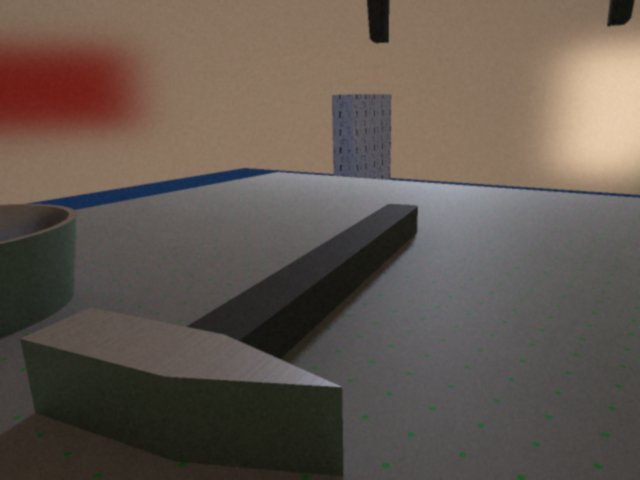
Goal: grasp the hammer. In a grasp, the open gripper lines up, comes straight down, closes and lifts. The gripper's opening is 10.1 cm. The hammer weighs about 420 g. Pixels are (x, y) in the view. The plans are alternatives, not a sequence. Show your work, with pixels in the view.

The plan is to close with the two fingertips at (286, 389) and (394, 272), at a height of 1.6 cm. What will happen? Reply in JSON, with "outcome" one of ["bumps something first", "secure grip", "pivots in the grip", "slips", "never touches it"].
Way in: a finger hits the hammer at (276, 360).
Answer: {"outcome": "bumps something first"}

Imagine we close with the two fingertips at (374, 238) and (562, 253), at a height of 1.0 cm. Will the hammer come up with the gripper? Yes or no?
Way in: a finger hits the hammer at (376, 224).
Answer: No

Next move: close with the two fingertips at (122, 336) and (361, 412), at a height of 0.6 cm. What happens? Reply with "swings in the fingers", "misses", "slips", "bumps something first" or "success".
Way in: clear.
The fingers overlap it by 1.3 cm from their tips.
Width at the pads: 2.3 cm
Once gripped, the pads press on it about 5° from head-on.
Weight: about 420 g
Center of mass: (197, 356), 0.7 cm horizontally from the middle of where it's gripped
The pads can hold that.
Answer: success
